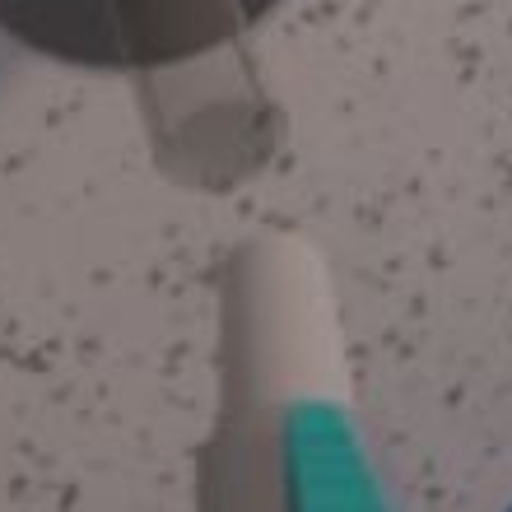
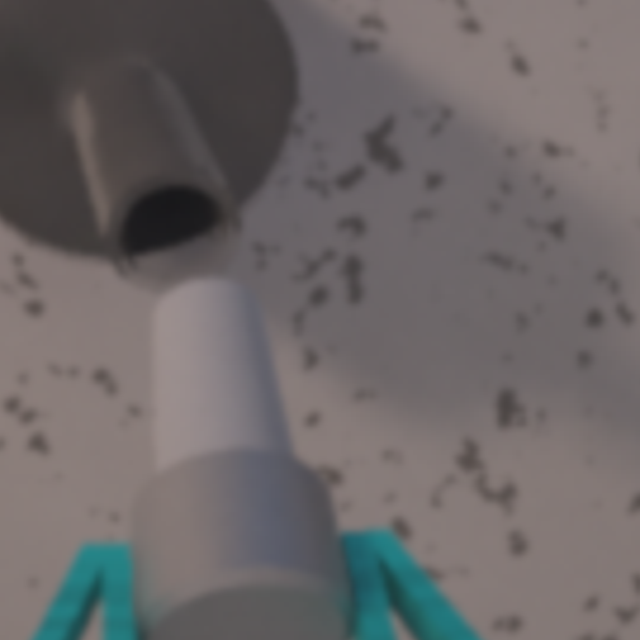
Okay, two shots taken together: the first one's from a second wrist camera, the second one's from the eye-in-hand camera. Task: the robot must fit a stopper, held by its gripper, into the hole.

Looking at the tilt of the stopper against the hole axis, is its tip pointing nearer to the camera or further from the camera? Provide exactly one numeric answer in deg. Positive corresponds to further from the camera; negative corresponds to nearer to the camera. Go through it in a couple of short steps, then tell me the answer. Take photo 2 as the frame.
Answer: Tip at x=208, y=320
30 mm back along its center line: x=233, y=533
If it were straight, that would be at x=273, y=480
The difference has a component of 41.2 px further from the camera
At about 8.82 px/mm, that's 41.2 / 8.82 = 4.7 mm
Its back end leans asin(4.7 / 30) = 9° that way, so its tip points nearer to the camera
So: -9

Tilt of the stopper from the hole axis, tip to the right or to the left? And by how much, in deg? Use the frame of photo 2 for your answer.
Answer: right, 9°
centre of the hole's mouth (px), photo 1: x=221, y=142
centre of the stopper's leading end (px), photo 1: x=271, y=274
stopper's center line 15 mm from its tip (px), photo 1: x=283, y=370
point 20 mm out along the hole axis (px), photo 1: x=265, y=260
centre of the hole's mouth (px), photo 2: x=174, y=234
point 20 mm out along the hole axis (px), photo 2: x=204, y=311
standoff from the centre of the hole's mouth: 22.1 mm
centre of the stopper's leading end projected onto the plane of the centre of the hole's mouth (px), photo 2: x=174, y=233
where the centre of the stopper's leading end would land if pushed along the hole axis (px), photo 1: x=222, y=142
